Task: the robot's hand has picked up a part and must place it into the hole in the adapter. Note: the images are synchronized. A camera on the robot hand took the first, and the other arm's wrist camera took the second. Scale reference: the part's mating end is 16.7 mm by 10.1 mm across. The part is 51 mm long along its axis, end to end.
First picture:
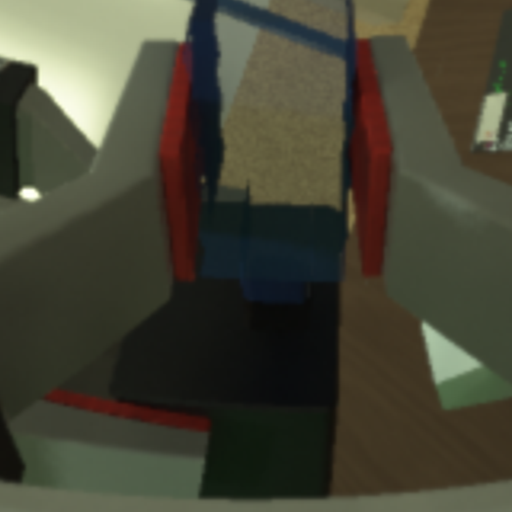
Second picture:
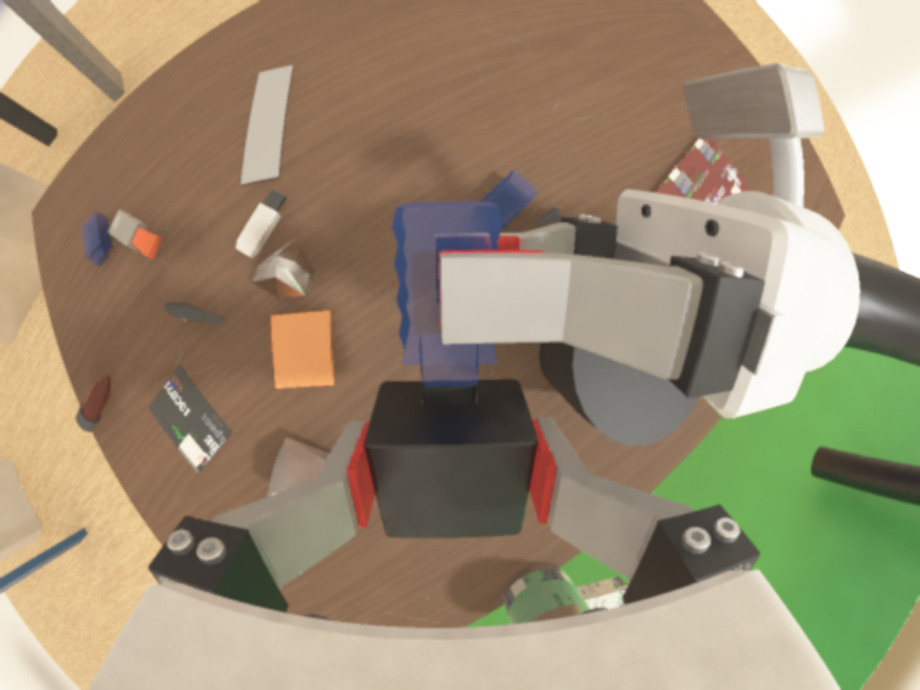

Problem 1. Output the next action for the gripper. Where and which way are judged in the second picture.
It's lined up and straight, so push it straight in.

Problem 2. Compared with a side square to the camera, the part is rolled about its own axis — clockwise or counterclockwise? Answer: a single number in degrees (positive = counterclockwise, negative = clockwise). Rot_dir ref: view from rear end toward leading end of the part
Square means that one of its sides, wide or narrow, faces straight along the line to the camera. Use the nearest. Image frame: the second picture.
0

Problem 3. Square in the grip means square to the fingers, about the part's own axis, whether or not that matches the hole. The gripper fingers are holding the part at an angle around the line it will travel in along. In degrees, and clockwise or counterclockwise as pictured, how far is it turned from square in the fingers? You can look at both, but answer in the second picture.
4 degrees, clockwise
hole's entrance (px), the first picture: (279, 292)
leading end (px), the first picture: (279, 265)
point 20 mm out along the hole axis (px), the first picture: (278, 203)
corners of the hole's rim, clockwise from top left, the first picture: (251, 255), (313, 257), (310, 332), (241, 329)
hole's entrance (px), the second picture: (449, 395)
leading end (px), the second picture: (449, 377)
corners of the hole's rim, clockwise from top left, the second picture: (422, 387), (475, 386), (478, 404), (420, 405)
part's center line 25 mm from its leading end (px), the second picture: (448, 299)
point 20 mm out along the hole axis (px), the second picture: (448, 337)
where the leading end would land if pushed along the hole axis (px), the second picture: (449, 395)
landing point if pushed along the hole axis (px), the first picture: (279, 293)
